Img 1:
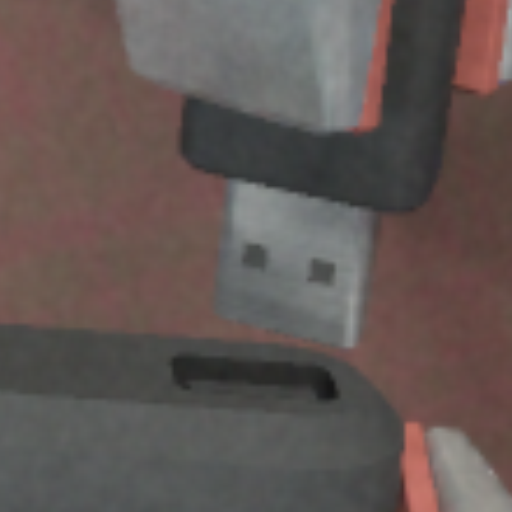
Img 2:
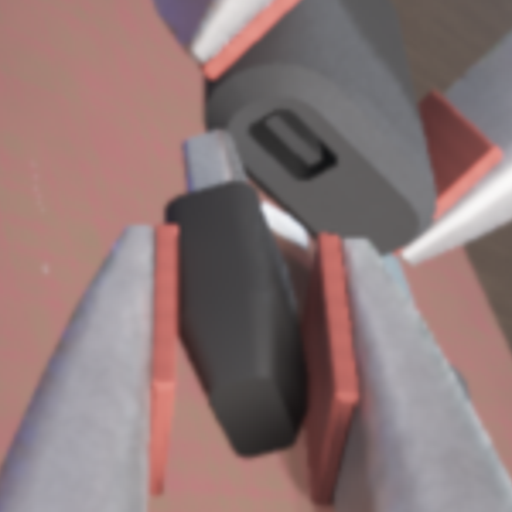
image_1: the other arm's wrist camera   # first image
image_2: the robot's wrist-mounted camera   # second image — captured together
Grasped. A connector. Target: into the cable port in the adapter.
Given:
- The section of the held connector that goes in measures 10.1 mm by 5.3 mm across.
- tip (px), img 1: [288, 318]
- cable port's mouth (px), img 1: [253, 377]
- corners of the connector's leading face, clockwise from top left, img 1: [227, 284], [370, 319], [354, 354], [206, 316]
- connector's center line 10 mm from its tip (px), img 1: [306, 181]
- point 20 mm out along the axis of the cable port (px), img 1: [286, 71]
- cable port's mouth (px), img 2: [293, 145]
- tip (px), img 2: [216, 167]
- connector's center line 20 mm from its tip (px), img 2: [238, 313]
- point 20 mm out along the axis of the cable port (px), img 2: [308, 299]
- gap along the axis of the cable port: 1.0 mm
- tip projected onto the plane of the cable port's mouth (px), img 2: [216, 160]
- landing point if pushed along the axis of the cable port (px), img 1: [287, 332]
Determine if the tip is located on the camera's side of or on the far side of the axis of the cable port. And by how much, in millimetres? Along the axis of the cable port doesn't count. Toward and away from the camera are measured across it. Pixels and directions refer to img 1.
8.1 mm to the far side
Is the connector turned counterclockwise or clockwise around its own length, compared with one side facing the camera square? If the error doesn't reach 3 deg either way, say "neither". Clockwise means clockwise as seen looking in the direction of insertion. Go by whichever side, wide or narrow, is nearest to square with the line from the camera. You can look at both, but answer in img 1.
clockwise
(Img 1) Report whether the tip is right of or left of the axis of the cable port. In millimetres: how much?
1.8 mm right
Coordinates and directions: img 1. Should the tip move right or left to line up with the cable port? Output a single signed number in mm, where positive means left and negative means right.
1.8
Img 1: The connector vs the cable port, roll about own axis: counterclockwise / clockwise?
clockwise
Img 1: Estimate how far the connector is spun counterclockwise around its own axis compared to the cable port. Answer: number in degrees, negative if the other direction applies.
-21
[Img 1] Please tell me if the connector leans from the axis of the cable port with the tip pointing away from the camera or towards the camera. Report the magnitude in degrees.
6 deg away
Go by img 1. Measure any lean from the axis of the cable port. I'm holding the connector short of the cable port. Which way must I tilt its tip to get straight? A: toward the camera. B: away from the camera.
A
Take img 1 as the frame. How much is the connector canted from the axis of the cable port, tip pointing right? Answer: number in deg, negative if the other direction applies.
-1
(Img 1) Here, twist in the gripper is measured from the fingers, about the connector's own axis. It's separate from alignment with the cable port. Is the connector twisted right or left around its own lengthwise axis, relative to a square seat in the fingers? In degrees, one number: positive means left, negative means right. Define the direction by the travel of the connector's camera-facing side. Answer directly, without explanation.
-22
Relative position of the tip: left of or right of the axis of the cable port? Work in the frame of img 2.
left
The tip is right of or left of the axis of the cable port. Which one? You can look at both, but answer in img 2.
left
